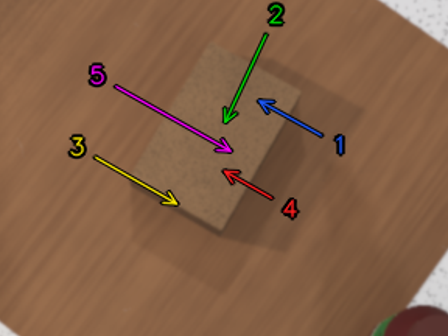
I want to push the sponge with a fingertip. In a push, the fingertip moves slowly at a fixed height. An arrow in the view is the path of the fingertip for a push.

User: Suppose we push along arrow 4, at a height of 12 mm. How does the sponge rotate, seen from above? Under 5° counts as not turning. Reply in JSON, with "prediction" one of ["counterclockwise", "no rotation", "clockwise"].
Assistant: {"prediction": "clockwise"}
